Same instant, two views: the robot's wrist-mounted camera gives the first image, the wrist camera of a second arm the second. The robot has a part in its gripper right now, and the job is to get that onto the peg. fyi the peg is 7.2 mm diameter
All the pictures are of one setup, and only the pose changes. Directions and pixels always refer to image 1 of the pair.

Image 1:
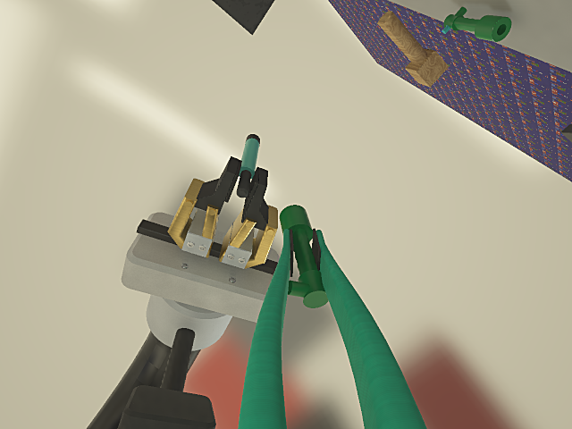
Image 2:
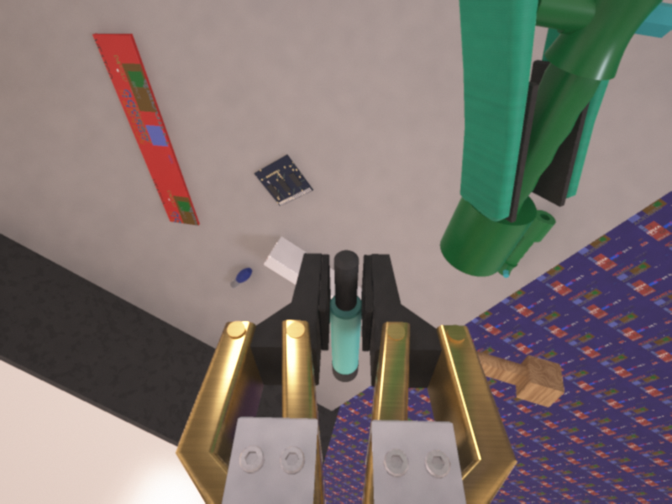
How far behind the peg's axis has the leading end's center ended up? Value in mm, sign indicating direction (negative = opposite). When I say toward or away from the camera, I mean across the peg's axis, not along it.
11
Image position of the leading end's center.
(293, 215)
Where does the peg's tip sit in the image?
(241, 194)
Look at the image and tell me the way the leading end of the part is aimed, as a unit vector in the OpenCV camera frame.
[-0.14, -0.60, 0.79]

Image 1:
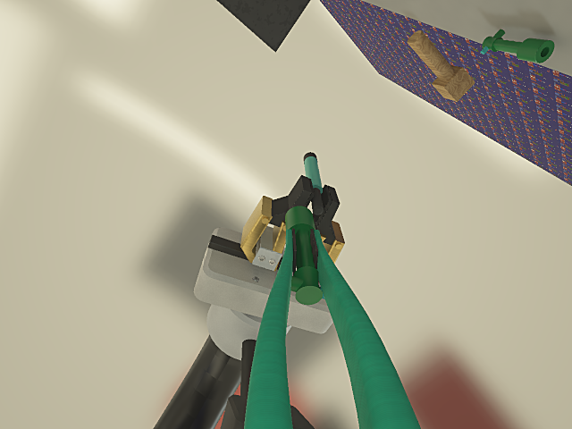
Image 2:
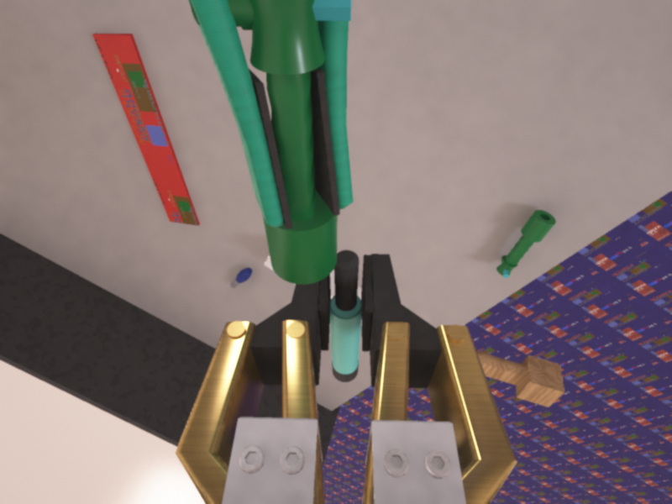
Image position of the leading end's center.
(298, 217)
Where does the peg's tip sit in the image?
(318, 211)
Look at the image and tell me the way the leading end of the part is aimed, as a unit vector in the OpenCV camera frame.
[-0.02, -0.55, 0.84]

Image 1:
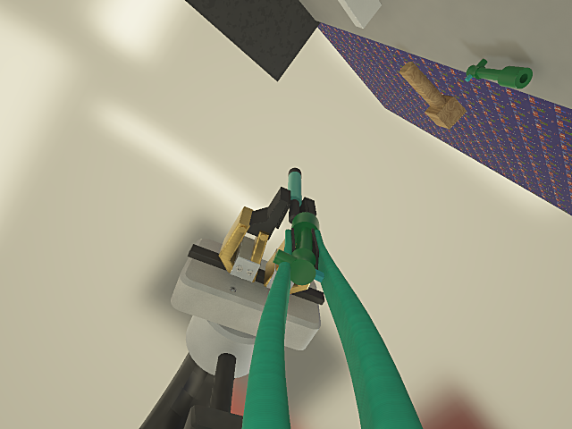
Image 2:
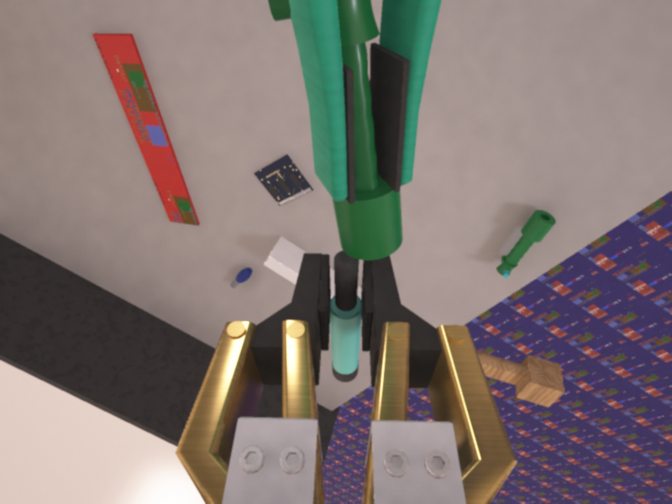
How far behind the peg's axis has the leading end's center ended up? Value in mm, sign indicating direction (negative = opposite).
1
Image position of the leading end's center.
(305, 225)
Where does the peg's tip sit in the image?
(294, 221)
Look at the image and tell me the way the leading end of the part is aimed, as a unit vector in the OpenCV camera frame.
[0.10, -0.30, 0.95]

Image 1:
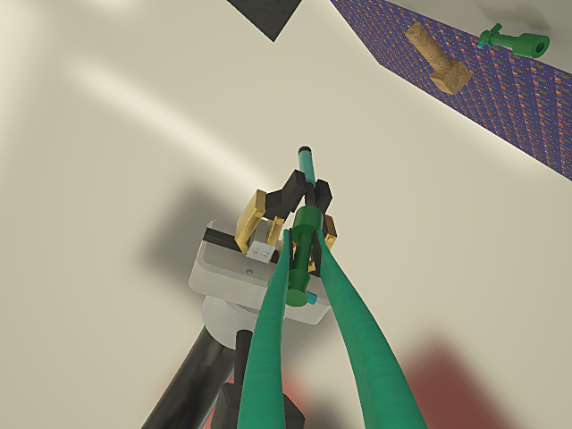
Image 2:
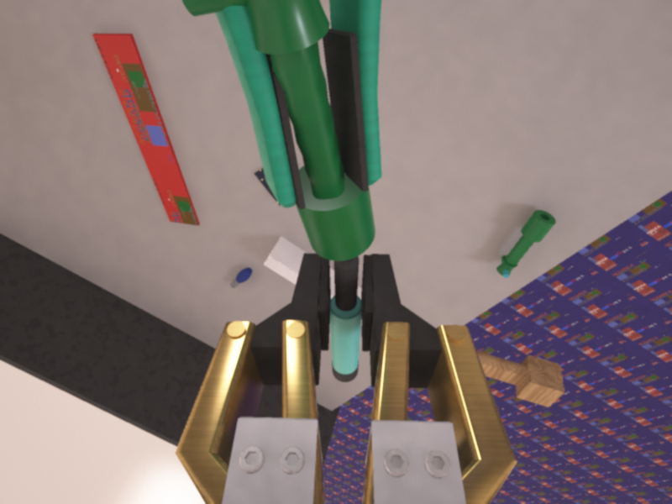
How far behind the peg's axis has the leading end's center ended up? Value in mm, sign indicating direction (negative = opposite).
0
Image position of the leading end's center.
(309, 216)
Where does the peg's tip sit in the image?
(310, 205)
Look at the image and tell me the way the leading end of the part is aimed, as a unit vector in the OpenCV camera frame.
[0.18, -0.58, 0.79]
